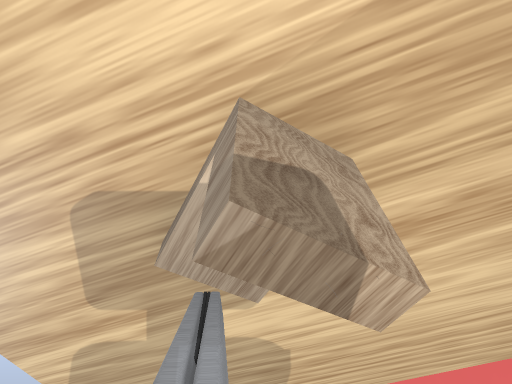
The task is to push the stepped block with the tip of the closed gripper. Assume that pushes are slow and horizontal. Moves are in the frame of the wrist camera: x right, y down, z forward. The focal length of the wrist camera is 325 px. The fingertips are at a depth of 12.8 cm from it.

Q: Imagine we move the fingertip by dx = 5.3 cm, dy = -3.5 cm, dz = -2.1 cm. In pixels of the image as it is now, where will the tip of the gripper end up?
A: [360, 220]

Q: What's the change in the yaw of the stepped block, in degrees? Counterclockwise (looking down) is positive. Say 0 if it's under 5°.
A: 27
